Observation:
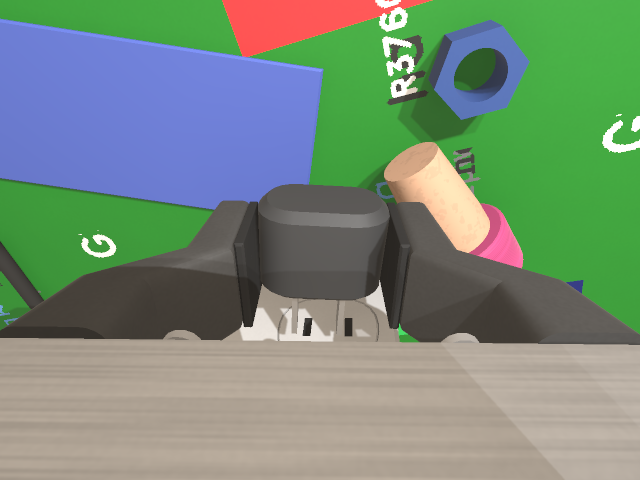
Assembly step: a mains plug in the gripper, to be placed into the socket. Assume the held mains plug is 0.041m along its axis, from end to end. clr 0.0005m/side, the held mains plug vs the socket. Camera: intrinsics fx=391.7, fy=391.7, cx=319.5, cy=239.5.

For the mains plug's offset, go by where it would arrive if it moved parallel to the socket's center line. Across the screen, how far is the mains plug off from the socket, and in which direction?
3.4 mm to the left

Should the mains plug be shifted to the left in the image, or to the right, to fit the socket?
It should be shifted to the right.

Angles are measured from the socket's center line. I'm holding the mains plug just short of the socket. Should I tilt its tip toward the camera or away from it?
Away from the camera.

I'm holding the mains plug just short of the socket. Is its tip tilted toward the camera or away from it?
Toward the camera.

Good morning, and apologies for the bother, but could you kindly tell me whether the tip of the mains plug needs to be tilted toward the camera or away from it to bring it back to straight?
Away

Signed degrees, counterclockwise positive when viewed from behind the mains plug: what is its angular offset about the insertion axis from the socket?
+4

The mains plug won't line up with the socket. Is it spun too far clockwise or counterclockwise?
It's spun 4° too far counterclockwise.

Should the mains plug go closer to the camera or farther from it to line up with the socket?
Farther

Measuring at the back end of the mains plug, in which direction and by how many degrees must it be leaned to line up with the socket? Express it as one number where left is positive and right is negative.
+8°

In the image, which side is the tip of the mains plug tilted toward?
Left

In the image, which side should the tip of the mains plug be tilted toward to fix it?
Right
